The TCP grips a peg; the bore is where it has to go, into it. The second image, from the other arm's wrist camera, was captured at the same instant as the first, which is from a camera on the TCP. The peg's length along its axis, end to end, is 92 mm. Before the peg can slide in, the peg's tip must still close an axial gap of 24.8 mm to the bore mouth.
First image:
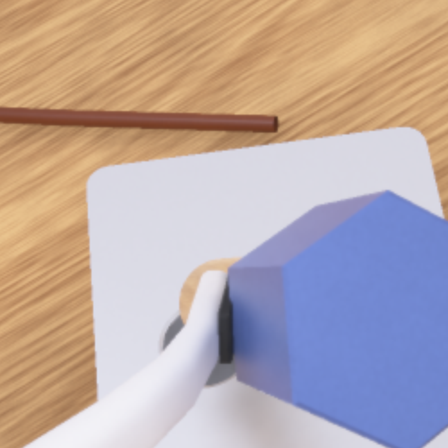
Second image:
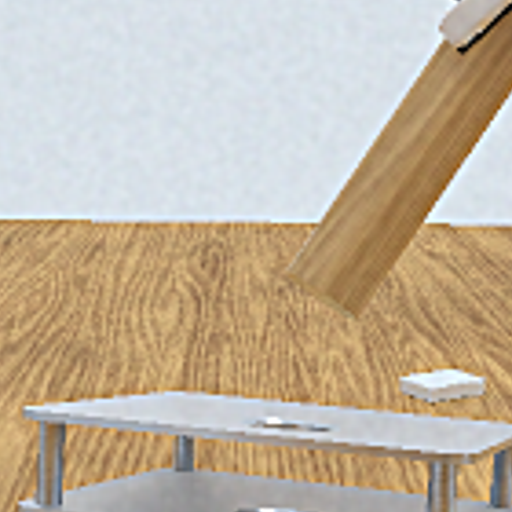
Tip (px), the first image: (223, 302)
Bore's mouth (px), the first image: (205, 343)
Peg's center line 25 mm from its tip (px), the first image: (254, 306)
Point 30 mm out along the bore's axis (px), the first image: (187, 283)
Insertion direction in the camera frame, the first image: [0.01, 0.46, 0.89]
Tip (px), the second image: (320, 296)
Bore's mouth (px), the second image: (289, 424)
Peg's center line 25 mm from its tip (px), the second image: (393, 189)
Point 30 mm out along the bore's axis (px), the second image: (301, 267)
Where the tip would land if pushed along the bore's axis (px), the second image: (311, 424)
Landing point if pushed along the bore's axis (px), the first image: (234, 350)

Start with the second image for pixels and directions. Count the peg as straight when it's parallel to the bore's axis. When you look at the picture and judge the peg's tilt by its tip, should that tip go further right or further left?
The tip should go further right.

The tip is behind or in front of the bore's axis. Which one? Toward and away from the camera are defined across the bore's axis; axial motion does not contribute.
Behind

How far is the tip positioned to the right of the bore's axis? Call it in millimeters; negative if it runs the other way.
4.2

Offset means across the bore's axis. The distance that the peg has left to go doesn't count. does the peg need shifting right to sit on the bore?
no

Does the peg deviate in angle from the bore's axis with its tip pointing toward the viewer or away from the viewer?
Toward

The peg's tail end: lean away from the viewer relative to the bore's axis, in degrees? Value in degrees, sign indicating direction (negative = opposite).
7

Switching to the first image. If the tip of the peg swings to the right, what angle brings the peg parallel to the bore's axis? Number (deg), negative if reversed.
10
